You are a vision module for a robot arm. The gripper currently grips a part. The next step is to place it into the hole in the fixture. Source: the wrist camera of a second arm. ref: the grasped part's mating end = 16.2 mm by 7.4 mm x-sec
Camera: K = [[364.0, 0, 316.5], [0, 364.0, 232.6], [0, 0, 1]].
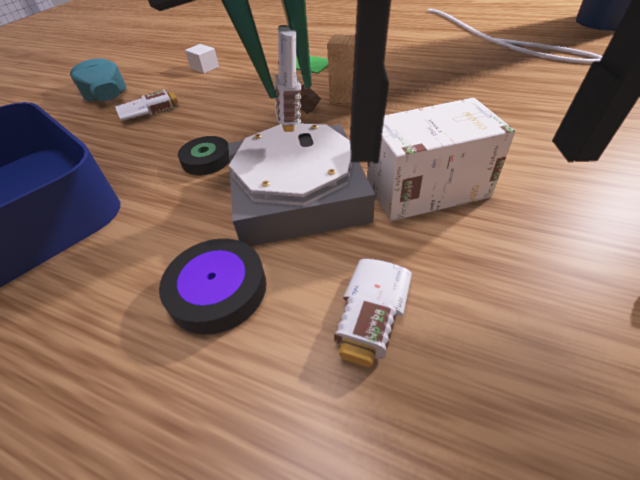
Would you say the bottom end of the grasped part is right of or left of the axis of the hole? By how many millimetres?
10.8 mm left

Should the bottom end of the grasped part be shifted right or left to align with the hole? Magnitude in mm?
10.8 mm right

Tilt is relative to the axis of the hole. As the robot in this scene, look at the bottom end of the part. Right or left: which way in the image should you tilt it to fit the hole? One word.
right

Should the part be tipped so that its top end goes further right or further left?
left

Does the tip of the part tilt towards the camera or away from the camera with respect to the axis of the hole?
Towards

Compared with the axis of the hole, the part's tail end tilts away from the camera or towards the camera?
Away

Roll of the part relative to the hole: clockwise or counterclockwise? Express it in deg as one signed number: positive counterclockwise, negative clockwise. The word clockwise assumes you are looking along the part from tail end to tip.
0.0
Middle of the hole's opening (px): x=305, y=139
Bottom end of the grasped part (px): x=287, y=127
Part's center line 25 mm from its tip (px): x=287, y=88
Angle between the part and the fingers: 21.5°
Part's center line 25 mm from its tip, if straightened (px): x=282, y=90
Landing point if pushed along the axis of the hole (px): x=290, y=144
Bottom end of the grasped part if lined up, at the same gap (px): x=303, y=123
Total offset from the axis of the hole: 11.2 mm
